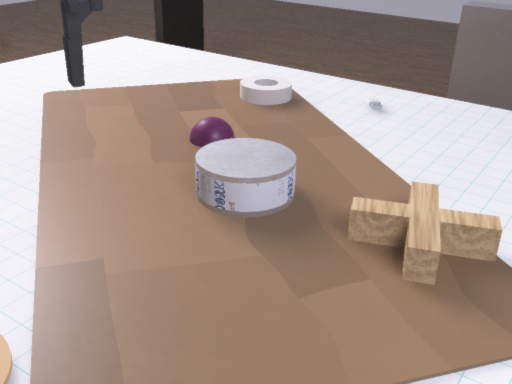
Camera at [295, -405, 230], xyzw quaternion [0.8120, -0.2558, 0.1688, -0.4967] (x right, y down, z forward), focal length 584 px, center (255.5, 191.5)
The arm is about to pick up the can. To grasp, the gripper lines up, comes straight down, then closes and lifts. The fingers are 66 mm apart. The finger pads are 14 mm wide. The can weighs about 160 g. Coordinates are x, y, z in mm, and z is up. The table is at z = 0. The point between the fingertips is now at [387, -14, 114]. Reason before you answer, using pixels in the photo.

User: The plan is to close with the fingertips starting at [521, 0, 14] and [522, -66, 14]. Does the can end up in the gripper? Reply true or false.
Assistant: Open fingertips: [191, 174] and [233, 203]
Their height above the table: 14 mm
Way in: a finger hits the can at [242, 177].
Answer: false
